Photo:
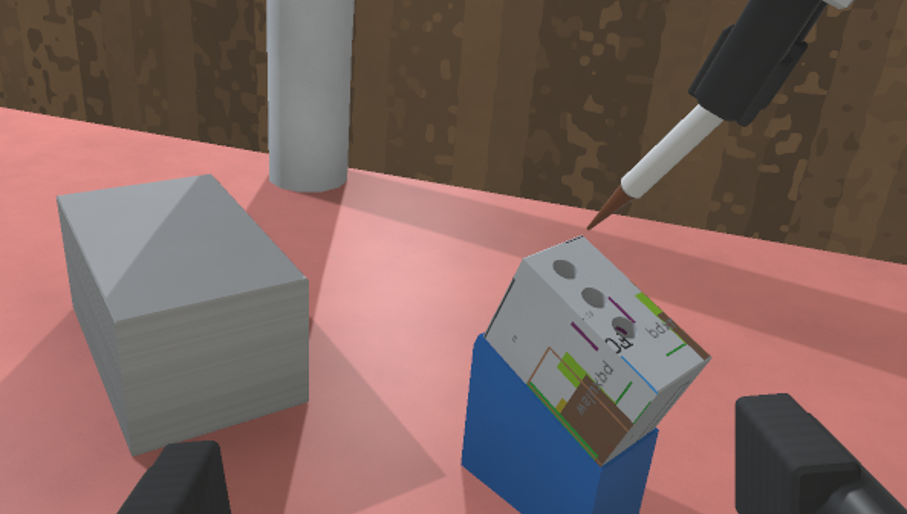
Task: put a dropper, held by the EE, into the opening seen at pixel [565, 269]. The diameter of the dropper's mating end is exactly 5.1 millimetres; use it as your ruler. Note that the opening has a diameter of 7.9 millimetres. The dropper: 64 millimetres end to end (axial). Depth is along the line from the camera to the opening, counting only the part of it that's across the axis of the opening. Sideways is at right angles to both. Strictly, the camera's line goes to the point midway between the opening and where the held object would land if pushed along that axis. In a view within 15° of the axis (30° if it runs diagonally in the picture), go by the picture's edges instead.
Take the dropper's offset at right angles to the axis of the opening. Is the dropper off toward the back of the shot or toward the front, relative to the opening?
Toward the front
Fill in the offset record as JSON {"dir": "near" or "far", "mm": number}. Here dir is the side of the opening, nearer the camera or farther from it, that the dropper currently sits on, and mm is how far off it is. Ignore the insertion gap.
{"dir": "near", "mm": 9.2}
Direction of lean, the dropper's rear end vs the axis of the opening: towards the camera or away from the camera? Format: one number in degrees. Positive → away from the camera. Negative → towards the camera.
-1
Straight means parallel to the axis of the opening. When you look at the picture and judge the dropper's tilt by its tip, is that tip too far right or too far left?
The tip is too far left.
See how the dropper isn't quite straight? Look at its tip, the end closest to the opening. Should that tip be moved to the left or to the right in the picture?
Right
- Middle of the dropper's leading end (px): [587, 228]
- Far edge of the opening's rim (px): [569, 262]
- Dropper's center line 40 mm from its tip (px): [693, 129]
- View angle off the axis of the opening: 53°
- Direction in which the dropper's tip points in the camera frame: [-0.49, 0.58, 0.65]
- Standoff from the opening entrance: 22.4 mm
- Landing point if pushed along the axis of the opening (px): [555, 286]
